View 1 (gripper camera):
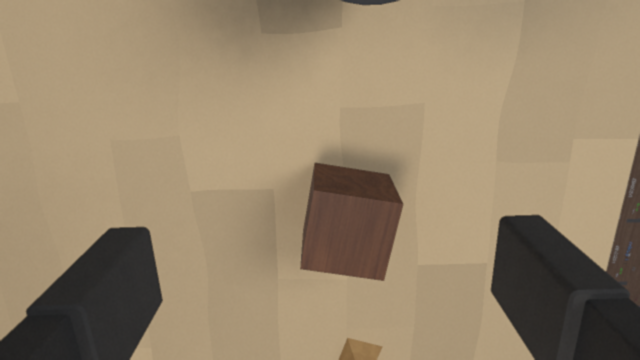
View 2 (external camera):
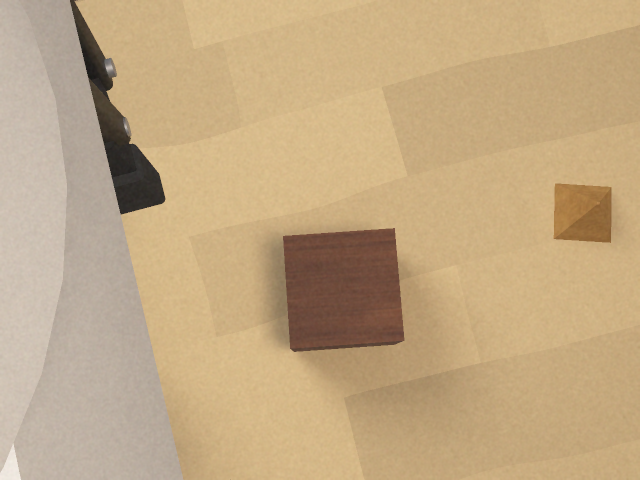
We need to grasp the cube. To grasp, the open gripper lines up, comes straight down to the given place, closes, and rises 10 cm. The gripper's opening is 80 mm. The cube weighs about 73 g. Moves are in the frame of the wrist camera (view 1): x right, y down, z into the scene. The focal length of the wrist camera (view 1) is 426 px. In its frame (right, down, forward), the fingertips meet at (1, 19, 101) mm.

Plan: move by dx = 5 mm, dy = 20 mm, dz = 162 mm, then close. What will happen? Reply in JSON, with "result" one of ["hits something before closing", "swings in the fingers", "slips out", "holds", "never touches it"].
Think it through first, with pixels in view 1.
Open fingertips: (266, 244) and (395, 241)
Their height above the table: 28 mm
Way in: clear.
The fingers overlap it by 21 mm from their tips.
Width at the pads: 53 mm
Once gripped, the pads press on it about 5° from head-on.
Weight: about 73 g
Center of mass: (347, 218), 16 mm horizontally from the middle of where it's gripped
The pads can hold that.
Answer: {"result": "holds"}

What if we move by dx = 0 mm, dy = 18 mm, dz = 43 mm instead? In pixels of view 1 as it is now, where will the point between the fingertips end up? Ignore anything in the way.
(323, 289)

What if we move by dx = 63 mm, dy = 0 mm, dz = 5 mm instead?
(579, 256)
